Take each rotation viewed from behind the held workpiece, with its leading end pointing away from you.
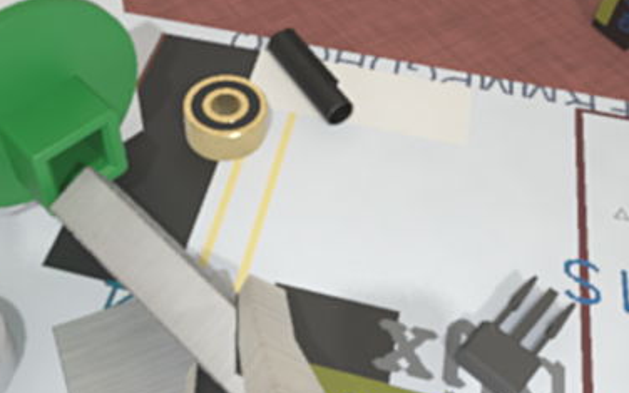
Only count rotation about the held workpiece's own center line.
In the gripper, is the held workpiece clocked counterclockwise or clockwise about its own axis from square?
Clockwise
